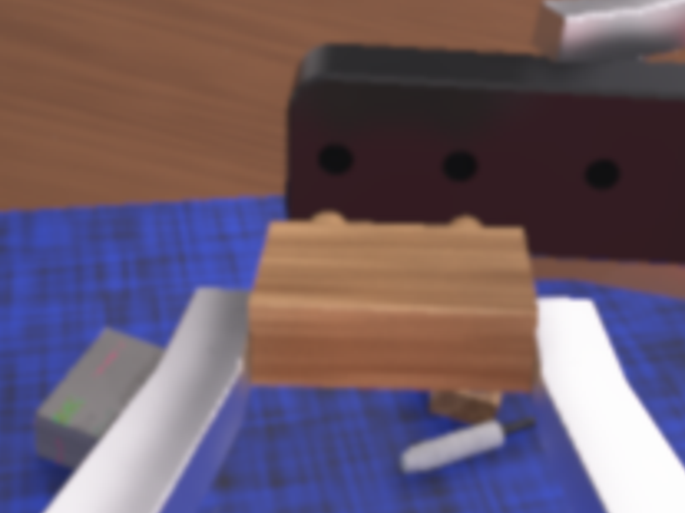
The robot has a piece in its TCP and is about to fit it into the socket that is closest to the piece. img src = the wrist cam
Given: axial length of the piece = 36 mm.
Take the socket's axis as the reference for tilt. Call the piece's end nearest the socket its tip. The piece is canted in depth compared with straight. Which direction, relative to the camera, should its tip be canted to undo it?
Toward the camera

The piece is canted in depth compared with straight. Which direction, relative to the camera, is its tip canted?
Away from the camera

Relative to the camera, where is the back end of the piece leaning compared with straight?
Toward the camera

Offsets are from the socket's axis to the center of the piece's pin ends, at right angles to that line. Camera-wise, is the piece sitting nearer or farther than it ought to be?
farther
